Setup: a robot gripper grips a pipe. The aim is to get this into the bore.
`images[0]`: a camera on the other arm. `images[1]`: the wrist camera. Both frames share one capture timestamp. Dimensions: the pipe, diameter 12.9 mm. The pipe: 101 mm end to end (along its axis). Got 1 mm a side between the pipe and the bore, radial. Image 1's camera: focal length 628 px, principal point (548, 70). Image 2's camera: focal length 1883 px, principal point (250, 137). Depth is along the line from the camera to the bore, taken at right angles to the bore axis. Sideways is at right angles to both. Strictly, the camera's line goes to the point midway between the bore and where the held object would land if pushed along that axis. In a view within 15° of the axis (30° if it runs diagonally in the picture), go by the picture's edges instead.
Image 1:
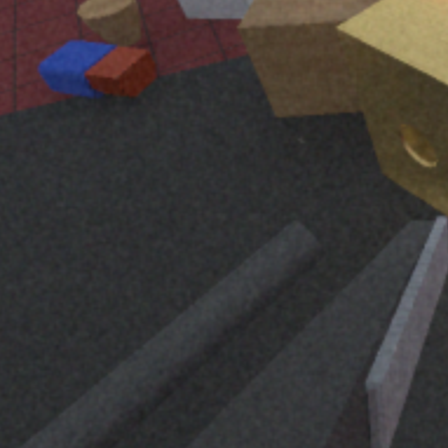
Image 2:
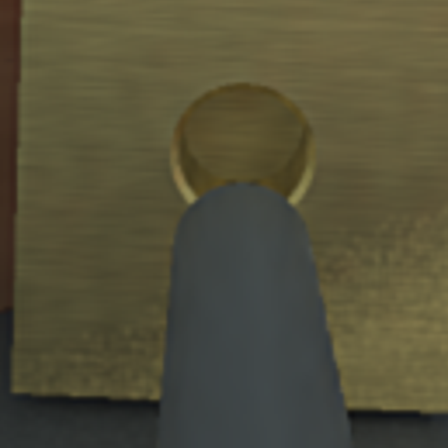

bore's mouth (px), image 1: (417, 145)
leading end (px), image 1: (308, 238)
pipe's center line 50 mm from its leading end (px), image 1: (130, 393)
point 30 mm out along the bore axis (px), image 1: (341, 208)
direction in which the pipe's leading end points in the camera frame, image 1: [0.58, -0.54, 0.60]
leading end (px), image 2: (241, 250)
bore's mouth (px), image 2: (243, 154)
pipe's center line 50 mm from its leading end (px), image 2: (253, 435)
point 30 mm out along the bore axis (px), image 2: (243, 211)
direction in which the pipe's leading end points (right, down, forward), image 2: [-0.02, -0.19, 0.98]
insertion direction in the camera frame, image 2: [0.00, -0.18, 0.98]
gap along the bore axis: 41.4 mm
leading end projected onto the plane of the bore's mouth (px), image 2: (241, 164)
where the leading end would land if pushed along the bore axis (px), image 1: (417, 148)

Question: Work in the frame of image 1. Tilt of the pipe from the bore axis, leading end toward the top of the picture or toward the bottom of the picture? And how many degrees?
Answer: up, 1°

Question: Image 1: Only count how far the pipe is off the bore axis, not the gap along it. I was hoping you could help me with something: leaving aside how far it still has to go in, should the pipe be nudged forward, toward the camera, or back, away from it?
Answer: forward

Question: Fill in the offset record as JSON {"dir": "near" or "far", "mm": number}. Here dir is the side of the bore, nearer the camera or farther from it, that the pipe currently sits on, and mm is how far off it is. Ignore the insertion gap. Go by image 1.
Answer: {"dir": "far", "mm": 0.9}
